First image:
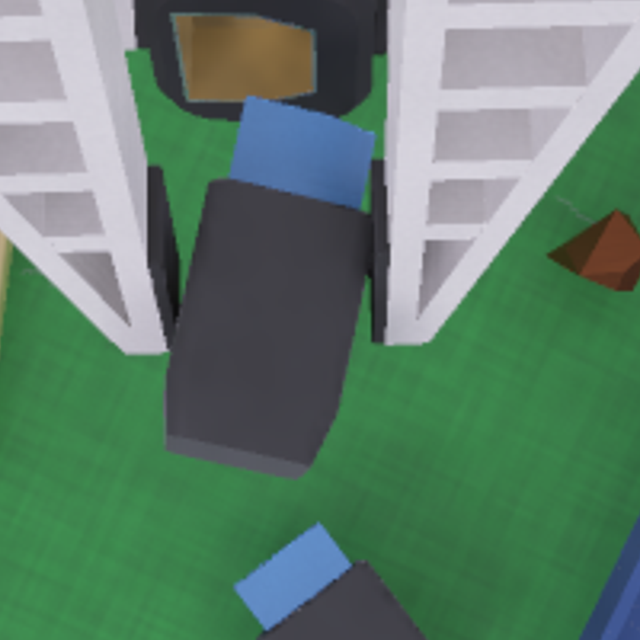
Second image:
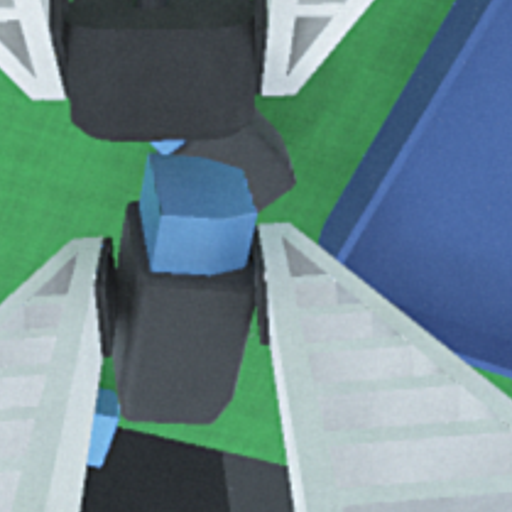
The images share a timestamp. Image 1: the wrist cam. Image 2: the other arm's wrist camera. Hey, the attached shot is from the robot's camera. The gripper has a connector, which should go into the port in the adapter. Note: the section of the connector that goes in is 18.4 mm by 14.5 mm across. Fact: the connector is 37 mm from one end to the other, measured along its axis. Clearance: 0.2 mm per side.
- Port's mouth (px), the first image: (247, 60)
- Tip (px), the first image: (305, 133)
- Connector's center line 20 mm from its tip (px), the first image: (268, 307)
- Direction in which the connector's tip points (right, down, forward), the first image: [0.20, -0.98, 0.08]
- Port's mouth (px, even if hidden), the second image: (153, 113)
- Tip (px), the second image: (202, 186)
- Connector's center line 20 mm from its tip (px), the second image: (180, 296)
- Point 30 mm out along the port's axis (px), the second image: (159, 299)
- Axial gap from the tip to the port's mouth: 10.6 mm
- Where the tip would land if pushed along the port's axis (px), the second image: (201, 118)
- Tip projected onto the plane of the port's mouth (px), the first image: (308, 49)

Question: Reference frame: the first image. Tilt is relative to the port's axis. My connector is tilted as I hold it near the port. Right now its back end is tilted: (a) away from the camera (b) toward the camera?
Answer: a

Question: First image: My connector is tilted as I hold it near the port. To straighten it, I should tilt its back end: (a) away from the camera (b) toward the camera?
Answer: b

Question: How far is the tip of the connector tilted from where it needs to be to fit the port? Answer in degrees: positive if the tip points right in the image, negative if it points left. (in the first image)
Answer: +10°

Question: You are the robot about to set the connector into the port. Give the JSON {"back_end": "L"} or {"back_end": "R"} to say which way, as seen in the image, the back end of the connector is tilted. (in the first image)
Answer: {"back_end": "L"}

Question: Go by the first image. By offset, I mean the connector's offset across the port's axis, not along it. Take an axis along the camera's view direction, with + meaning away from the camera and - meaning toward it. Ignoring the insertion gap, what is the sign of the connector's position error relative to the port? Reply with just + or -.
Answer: -

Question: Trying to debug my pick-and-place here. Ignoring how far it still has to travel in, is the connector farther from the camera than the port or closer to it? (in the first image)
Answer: Closer

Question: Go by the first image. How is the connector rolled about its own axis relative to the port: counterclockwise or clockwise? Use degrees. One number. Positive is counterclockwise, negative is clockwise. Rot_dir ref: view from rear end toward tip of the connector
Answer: -8

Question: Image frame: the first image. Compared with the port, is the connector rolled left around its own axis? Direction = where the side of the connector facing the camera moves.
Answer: No

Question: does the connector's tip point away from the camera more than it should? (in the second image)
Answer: no

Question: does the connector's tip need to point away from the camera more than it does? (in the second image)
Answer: yes
